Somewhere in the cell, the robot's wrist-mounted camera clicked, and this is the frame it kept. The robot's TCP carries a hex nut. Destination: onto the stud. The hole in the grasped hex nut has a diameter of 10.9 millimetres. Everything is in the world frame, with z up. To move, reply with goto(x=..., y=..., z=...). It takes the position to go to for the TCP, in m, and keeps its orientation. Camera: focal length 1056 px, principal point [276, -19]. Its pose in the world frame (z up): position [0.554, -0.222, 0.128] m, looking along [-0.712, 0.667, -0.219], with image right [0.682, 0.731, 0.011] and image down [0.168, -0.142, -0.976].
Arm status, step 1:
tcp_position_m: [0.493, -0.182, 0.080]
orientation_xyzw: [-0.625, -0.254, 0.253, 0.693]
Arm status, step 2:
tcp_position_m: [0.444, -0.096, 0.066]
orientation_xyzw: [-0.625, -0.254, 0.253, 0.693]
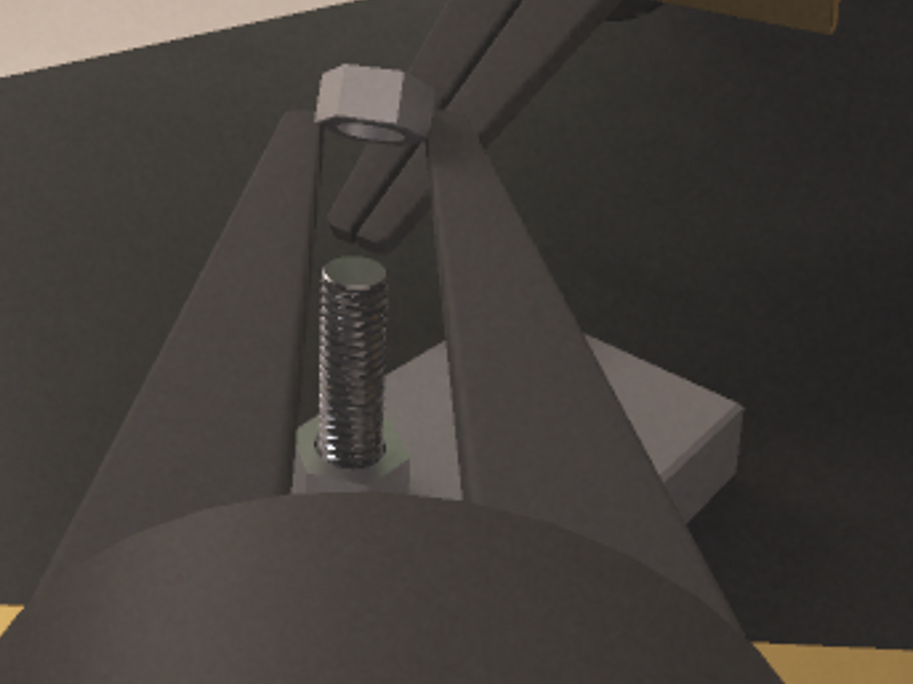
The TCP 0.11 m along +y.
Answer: goto(x=0.444, y=0.014, z=0.066)

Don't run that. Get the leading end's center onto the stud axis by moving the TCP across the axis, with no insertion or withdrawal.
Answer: goto(x=0.455, y=-0.110, z=0.066)

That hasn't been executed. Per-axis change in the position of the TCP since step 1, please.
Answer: [-0.049, 0.086, -0.014]
